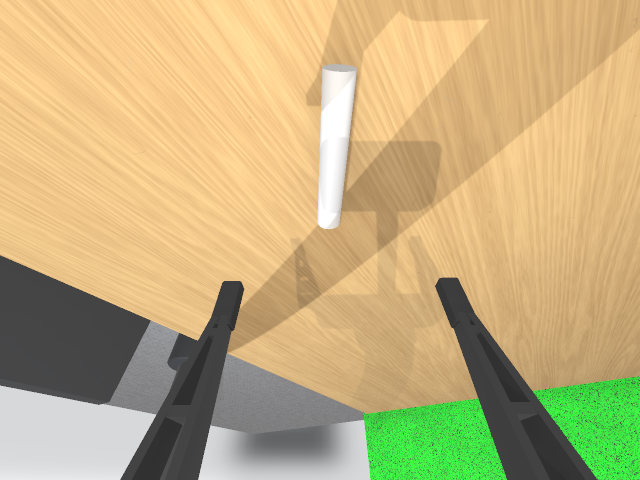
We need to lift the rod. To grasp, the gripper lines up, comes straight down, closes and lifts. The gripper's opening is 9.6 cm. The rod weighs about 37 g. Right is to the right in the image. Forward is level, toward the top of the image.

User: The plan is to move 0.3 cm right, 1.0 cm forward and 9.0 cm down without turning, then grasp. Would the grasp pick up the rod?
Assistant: No
